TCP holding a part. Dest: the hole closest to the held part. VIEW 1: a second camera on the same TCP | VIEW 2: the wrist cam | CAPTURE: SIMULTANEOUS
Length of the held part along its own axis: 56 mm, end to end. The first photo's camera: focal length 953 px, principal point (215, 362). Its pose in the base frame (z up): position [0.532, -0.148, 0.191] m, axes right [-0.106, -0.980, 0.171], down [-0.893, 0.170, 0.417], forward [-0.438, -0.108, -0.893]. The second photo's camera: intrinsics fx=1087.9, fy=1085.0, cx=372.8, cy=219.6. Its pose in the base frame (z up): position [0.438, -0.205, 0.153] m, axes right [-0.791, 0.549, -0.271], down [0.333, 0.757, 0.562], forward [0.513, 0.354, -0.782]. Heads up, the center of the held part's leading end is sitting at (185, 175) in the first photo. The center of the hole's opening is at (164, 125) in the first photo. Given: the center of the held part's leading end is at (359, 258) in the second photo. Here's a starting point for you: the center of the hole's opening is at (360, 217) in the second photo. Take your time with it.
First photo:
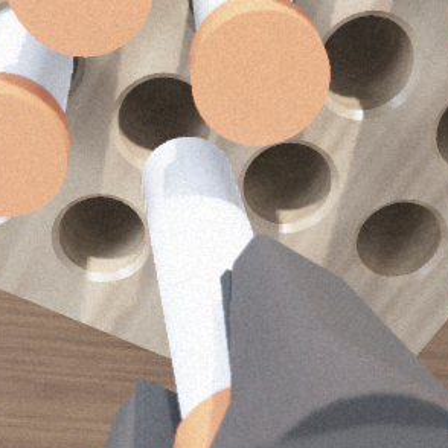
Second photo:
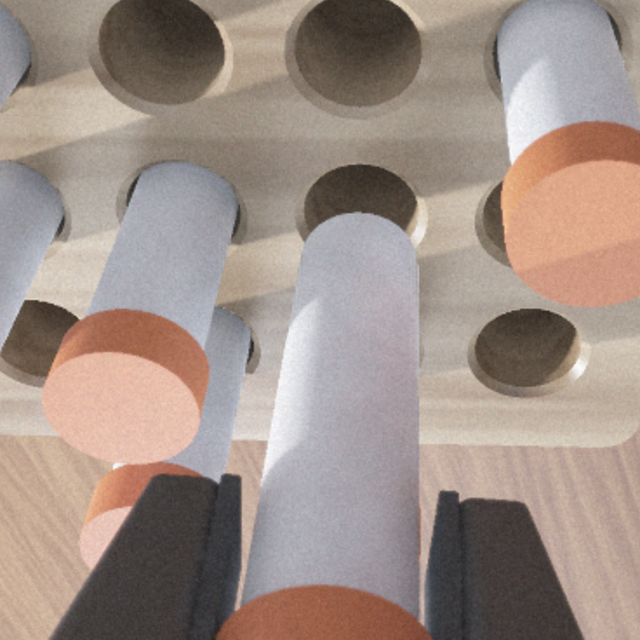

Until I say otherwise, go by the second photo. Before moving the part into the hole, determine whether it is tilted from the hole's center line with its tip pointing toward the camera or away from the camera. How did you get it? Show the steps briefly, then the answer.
Tip at (359, 258)
30 mm back along its center line: (343, 451)
If it were straight, that would be at (342, 479)
The difference has a component of 26.6 px toward the camera
At about 8.28 px/mm, that's 26.6 / 8.28 = 3.2 mm
Its back end leans asin(3.2 / 30) = 6° that way, so its tip points away from the camera
Answer: away

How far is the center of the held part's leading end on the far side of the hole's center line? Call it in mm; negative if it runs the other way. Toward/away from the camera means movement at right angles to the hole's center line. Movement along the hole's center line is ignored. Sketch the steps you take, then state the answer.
The second photo: tip at (359, 258), hole at (360, 217)
The first photo: tip at (185, 175), hole at (164, 125)
Let g be the gap along the axis, d the offset away from the second photo's camera, and s the offset to the right in the second photo
s ≈ 0.2 mm
In the second photo it looks 4.3 mm out along the axis: 0.58 g + 0.81 d = 4.3
In the first photo it looks 6.5 mm out along the axis: 0.39 g - 0.52 d + 0.76 s = 6.5
Solving: g = 11.9 mm, d = -3.2 mm
Answer: -3.2
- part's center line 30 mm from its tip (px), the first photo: (219, 309)
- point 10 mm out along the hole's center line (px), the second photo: (356, 271)
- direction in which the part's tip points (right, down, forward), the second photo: [0.03, -0.49, 0.87]
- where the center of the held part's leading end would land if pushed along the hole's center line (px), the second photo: (364, 194)
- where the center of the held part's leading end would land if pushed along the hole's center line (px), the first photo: (183, 138)

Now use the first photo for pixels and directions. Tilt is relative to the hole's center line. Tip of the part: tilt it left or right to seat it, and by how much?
Right by 5°

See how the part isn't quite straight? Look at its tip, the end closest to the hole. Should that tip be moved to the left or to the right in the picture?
Right
